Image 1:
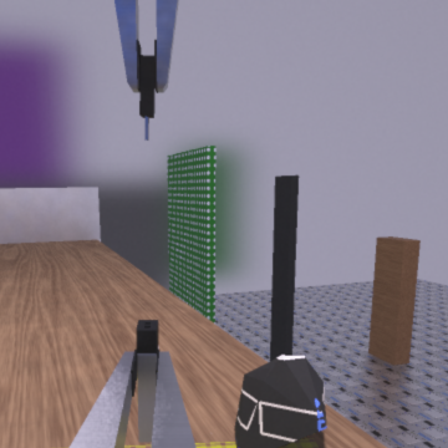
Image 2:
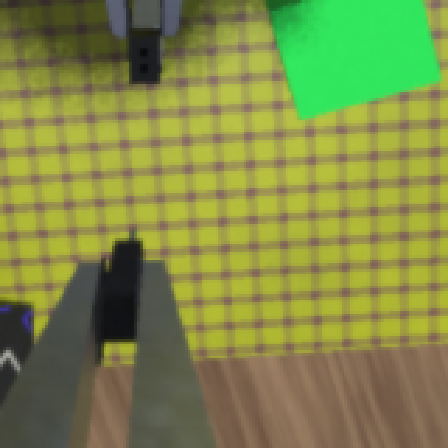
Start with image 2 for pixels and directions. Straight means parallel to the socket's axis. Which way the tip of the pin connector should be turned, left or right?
It should be turned to the left.

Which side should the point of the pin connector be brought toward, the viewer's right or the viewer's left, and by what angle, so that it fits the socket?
The viewer's left, 2.2°

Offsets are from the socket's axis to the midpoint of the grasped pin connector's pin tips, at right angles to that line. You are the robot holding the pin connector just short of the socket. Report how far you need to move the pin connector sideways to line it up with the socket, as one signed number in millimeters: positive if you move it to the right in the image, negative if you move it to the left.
-2 mm

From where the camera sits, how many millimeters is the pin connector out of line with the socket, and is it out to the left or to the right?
2 mm, to the right

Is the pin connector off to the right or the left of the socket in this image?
The right

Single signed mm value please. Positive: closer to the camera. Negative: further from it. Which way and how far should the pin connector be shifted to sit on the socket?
14
